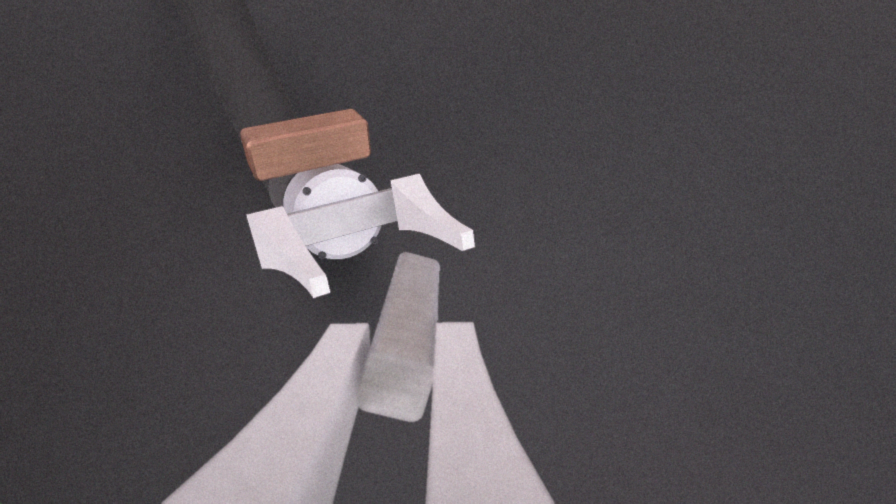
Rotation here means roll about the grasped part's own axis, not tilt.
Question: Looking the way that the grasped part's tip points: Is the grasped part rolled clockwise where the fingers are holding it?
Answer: yes
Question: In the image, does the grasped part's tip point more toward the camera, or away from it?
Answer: away
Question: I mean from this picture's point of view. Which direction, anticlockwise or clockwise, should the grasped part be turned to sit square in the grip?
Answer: anticlockwise
